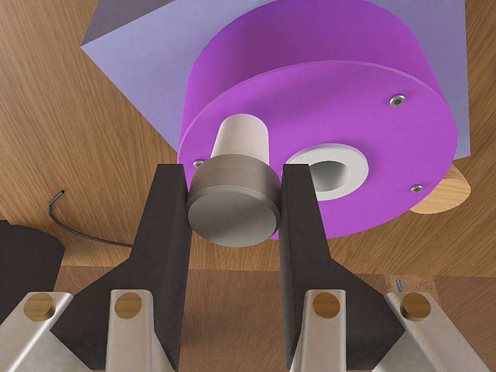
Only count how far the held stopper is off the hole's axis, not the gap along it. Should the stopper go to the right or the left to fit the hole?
It should go to the right.
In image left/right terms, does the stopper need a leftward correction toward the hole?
No
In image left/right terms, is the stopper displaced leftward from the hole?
Yes
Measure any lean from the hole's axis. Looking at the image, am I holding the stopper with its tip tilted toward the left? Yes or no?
No
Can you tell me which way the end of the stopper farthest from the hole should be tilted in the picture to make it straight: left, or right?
Right
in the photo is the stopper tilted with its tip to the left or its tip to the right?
right
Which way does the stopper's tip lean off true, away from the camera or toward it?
Away
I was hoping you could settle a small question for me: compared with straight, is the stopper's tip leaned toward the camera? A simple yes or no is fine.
No
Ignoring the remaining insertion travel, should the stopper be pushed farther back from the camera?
Yes.
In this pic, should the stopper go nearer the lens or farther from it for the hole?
Farther
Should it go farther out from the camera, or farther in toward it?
Farther out from the camera, 28 mm.
